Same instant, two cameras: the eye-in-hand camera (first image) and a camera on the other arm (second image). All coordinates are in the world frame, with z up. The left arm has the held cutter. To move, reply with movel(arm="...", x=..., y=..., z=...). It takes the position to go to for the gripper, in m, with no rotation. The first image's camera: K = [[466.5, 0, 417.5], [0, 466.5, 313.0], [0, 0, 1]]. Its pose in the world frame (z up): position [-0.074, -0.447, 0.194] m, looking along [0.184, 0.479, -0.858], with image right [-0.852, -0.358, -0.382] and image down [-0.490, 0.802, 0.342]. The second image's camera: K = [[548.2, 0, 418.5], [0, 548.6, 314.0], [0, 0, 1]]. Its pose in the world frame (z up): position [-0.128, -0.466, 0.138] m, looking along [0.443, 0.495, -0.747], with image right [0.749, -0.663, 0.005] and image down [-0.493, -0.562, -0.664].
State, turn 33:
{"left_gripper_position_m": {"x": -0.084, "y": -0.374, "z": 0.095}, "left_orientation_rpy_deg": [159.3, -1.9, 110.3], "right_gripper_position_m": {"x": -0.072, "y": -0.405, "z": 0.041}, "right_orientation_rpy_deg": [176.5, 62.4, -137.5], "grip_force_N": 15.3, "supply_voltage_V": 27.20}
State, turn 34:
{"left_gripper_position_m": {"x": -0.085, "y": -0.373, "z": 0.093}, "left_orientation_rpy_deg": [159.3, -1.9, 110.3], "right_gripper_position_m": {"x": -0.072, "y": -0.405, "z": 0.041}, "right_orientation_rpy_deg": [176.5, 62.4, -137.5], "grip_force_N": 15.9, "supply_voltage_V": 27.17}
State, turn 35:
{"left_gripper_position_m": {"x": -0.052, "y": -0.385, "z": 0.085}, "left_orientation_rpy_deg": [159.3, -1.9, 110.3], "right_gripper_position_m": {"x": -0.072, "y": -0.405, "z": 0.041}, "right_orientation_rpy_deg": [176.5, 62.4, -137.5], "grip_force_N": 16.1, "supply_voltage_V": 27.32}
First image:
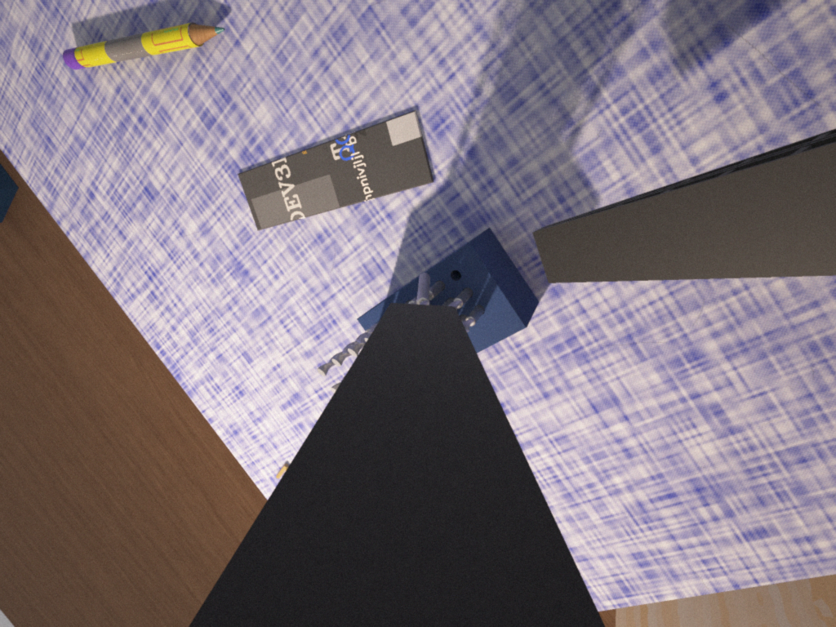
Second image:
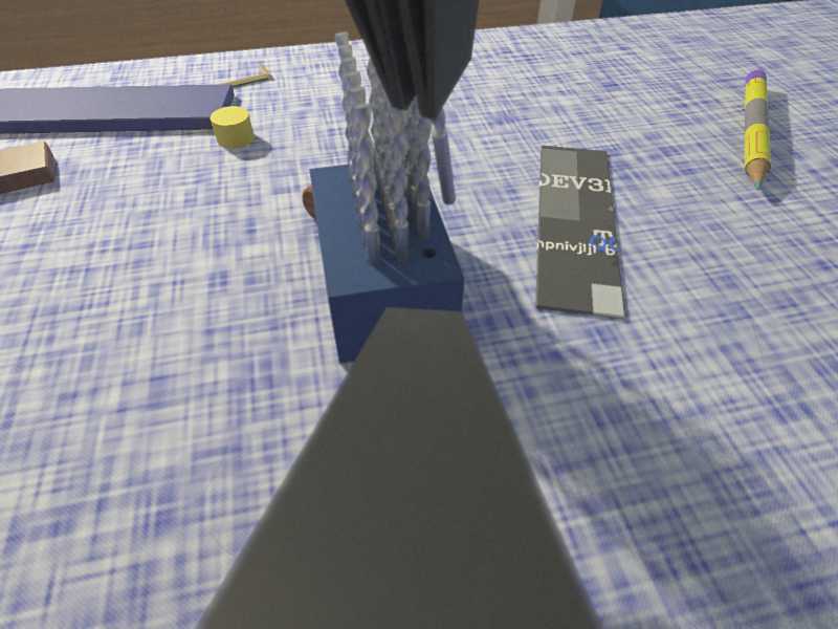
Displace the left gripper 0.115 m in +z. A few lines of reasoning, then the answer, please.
Now at {"x": -0.052, "y": -0.385, "z": 0.085}
Move by {"x": 0.000, "y": 0.000, "z": 0.115}
x: -0.052 + 0.000 = -0.052
y: -0.385 + 0.000 = -0.385
z: 0.085 + 0.115 = 0.200
=> movel(arm="left", x=-0.052, y=-0.385, z=0.200)
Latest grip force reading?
16.1 N
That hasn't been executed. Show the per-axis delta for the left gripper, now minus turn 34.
{"x": 0.033, "y": -0.012, "z": -0.008}
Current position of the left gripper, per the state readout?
{"x": -0.052, "y": -0.385, "z": 0.085}
